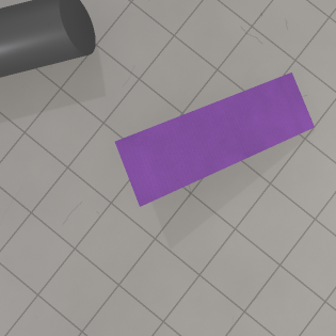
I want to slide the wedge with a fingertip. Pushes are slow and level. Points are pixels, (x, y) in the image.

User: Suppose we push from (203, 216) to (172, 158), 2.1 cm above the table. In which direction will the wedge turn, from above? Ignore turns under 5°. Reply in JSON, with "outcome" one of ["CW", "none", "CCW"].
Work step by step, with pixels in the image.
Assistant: In the image, it goes mostly up.
The center of mass is at (200, 142).
The push's line passes left of the center of mass.
Pushing up, left of the center of mass, turns it clockwise.
Answer: {"outcome": "CW"}
